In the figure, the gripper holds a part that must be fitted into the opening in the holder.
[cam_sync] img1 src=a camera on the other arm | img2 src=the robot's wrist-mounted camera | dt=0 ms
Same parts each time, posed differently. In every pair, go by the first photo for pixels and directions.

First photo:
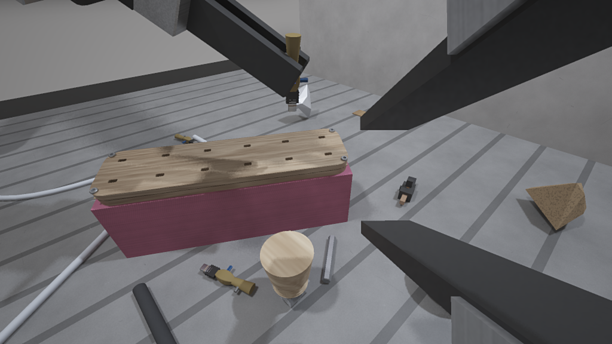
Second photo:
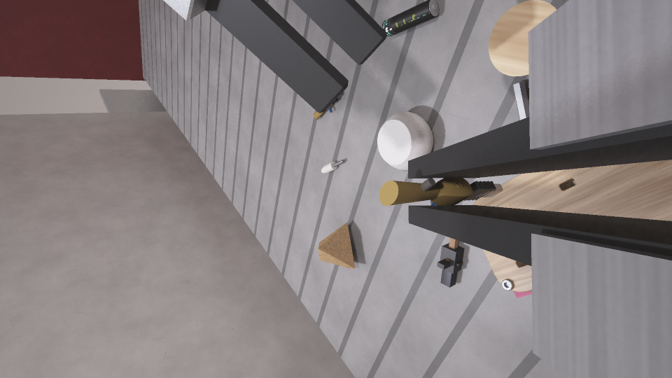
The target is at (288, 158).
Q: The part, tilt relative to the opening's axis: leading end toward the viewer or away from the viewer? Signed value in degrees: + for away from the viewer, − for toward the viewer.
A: 0

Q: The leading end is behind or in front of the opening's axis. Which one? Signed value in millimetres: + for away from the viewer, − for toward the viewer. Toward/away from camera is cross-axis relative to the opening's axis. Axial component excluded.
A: 0.7

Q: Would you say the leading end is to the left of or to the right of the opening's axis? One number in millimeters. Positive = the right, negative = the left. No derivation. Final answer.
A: 4.5

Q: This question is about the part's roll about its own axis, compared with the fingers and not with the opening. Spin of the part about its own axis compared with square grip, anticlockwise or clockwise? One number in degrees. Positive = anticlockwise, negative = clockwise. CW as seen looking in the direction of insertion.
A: 27

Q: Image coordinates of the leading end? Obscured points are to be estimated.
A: (292, 110)

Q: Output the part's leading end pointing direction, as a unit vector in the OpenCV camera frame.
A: [-0.05, 0.69, 0.72]

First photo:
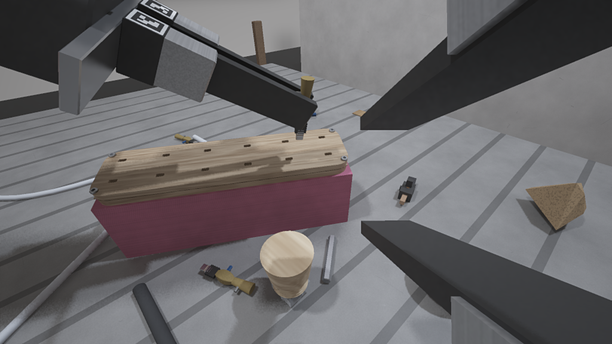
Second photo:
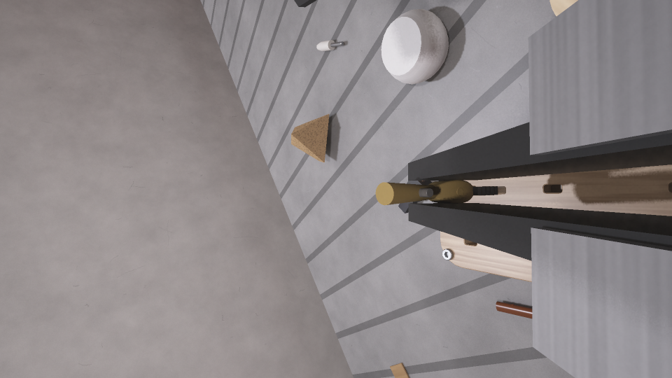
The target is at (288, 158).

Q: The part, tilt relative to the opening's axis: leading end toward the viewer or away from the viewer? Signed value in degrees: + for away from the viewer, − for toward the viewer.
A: -2

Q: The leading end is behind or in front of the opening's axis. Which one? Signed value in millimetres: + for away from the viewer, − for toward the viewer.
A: 1.8

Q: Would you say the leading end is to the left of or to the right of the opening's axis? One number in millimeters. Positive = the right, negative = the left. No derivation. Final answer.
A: 9.4

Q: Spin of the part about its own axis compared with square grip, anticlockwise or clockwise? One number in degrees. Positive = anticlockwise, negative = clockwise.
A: 0

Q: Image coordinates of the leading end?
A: (299, 138)

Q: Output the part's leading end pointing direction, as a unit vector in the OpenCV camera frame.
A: [-0.14, 0.71, 0.69]

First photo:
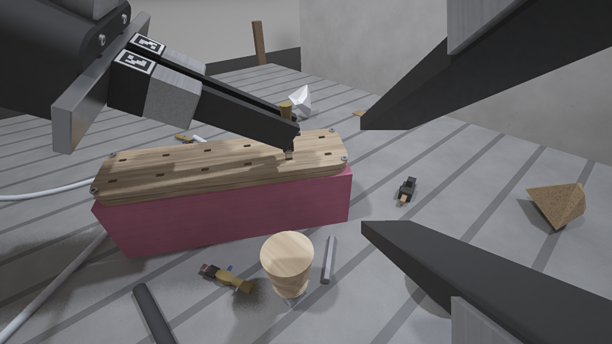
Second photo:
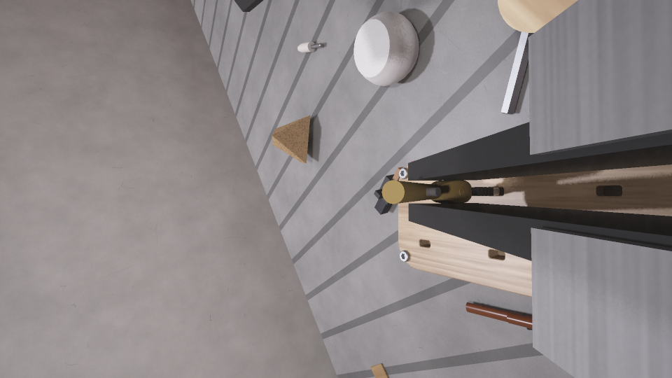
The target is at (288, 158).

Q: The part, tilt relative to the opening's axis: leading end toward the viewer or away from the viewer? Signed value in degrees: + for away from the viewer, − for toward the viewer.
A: 0

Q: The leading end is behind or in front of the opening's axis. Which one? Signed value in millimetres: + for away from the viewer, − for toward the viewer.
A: 0.0

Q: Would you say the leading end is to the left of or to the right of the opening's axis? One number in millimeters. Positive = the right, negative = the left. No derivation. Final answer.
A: 0.0

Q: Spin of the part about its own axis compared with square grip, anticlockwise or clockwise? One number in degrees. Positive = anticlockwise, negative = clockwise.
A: 0

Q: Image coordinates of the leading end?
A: (288, 156)

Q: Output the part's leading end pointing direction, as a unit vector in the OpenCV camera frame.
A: [-0.01, 0.69, 0.72]

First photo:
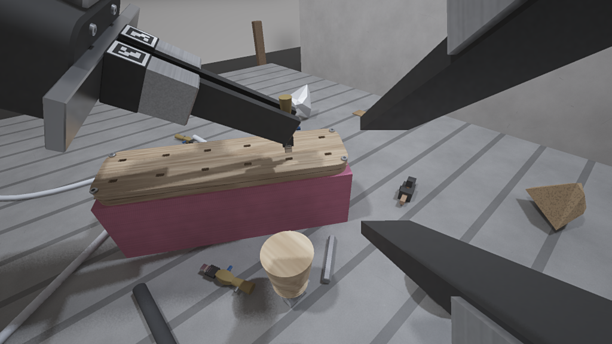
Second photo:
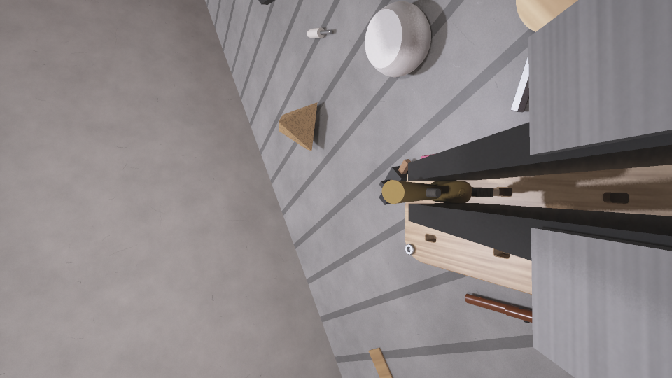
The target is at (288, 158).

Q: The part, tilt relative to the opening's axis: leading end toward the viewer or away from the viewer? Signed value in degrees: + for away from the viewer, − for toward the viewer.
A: 0

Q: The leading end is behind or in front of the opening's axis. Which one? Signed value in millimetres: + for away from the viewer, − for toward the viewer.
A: -0.1

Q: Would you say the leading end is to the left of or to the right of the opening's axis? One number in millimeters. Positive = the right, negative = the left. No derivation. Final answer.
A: 0.0

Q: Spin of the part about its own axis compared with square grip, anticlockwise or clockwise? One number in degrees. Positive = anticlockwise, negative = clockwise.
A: -3

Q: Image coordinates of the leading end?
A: (288, 151)

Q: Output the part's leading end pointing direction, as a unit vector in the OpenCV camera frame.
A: [-0.01, 0.69, 0.72]
